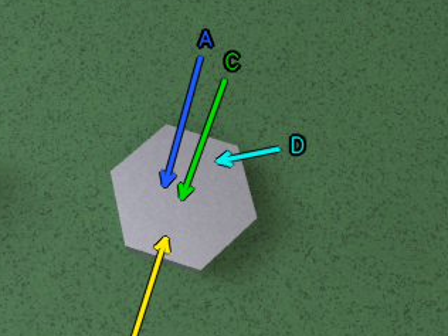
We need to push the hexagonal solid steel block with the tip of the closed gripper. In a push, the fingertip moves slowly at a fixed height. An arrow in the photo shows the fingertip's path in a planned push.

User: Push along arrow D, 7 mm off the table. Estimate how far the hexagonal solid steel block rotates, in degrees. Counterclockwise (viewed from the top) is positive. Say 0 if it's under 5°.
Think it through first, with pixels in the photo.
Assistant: The push goes from (277, 149) to (218, 161).
In the photo, it goes mostly left.
The center of mass is at (181, 198).
The push's line passes above the center of mass.
Pushing left, above the center of mass, turns it counterclockwise.
Answer: 10
